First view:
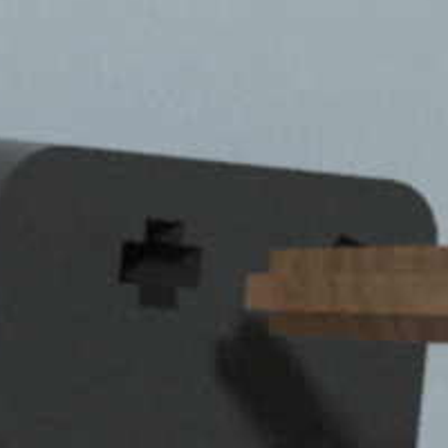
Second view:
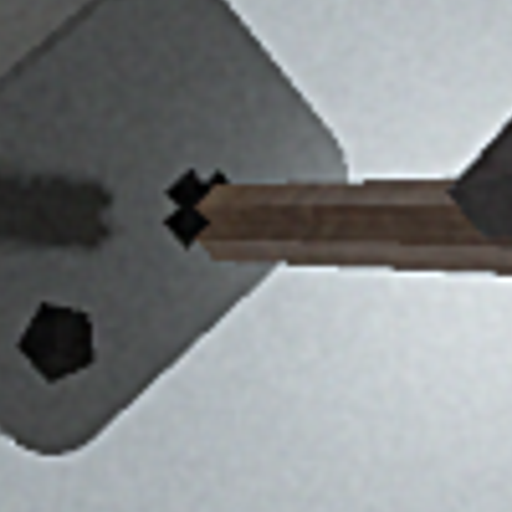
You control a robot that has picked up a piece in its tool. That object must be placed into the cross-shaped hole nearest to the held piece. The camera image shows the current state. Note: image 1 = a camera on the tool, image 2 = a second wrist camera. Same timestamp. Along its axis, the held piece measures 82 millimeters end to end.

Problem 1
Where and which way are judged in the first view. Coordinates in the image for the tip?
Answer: [284, 292]
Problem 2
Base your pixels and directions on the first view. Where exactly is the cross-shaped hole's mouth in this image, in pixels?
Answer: [161, 265]
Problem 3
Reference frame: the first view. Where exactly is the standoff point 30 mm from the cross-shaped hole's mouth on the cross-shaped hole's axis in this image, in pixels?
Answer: [306, 293]
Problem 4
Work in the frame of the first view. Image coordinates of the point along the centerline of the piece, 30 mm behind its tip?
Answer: [428, 294]
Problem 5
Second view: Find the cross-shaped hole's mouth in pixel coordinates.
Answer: [202, 209]
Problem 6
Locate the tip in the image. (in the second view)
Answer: [229, 223]
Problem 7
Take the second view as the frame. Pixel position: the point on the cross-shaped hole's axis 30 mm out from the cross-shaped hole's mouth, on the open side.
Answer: [281, 209]
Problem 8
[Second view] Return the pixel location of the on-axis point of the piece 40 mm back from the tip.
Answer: [412, 225]
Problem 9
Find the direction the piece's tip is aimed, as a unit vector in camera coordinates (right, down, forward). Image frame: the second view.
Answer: [-0.54, -0.02, 0.84]
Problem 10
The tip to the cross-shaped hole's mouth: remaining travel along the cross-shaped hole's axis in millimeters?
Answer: 20.6 mm
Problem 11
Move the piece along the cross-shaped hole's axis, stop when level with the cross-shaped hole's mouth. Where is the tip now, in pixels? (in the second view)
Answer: [179, 222]
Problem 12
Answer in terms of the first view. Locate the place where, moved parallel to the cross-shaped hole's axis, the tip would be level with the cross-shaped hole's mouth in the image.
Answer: [187, 273]
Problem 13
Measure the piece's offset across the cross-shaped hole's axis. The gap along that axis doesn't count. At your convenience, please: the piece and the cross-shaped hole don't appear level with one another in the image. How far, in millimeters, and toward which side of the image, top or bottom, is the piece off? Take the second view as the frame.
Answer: Toward the bottom, 1.6 mm
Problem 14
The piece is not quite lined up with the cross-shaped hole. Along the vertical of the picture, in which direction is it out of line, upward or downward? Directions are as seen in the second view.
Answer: Downward
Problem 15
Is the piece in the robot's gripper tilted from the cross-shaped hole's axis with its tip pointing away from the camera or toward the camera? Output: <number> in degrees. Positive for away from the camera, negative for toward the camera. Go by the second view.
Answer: -8
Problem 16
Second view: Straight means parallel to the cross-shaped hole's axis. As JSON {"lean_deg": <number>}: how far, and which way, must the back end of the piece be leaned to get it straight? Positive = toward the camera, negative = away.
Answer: {"lean_deg": 8}
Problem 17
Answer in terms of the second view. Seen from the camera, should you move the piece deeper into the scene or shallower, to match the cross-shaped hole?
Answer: Deeper
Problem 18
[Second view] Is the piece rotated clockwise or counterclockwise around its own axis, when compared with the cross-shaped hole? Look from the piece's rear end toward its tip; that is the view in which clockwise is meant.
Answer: Counterclockwise
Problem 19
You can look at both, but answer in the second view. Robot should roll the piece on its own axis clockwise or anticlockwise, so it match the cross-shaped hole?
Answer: clockwise
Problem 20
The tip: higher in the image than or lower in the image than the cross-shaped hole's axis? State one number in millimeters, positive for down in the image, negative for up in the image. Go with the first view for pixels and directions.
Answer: 0.3
